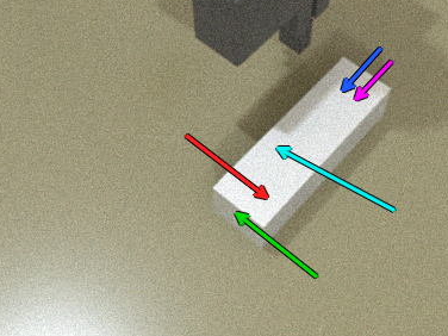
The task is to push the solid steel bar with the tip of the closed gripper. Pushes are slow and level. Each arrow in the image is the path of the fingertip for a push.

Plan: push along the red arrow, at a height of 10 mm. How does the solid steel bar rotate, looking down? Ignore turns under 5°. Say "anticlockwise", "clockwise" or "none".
anticlockwise
